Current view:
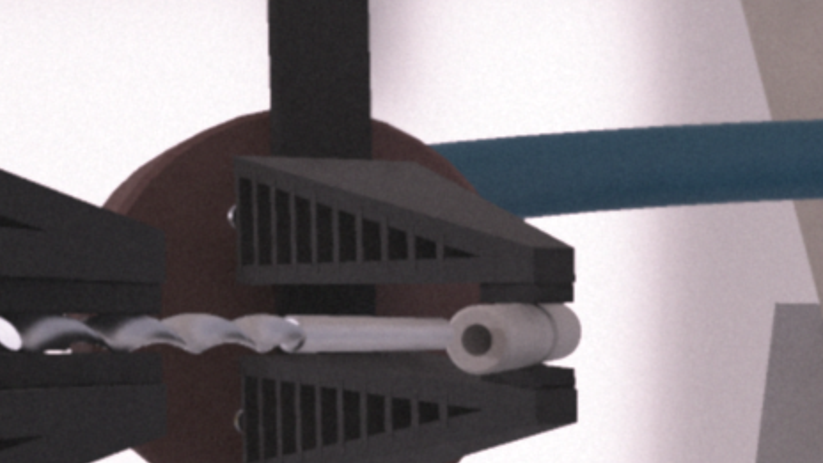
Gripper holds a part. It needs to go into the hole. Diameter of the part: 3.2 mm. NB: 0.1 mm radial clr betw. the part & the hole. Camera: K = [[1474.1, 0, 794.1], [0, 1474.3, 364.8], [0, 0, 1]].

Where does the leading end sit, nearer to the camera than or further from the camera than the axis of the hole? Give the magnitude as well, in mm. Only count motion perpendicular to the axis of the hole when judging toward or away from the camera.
further, 2.4 mm

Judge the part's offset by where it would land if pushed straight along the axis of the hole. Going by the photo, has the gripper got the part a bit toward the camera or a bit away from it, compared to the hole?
A bit away from the camera, 2.4 mm.

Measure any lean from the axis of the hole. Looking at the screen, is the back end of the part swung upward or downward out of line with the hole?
upward

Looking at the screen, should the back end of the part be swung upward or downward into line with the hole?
downward

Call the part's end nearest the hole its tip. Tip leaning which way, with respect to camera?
Toward the camera.

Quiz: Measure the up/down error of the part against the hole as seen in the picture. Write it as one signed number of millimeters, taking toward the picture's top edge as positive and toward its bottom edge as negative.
+1.0 mm

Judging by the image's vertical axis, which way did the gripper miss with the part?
Up

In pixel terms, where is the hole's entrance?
(476, 340)

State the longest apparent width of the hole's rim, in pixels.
33 px

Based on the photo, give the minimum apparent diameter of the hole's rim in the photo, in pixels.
31 px

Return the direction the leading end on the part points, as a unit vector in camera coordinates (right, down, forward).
[0.32, -0.02, 0.95]

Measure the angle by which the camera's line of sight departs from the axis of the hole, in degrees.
21°

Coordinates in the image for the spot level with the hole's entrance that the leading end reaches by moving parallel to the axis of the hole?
(453, 332)

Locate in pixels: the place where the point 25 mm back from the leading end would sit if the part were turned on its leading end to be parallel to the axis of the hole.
(329, 345)
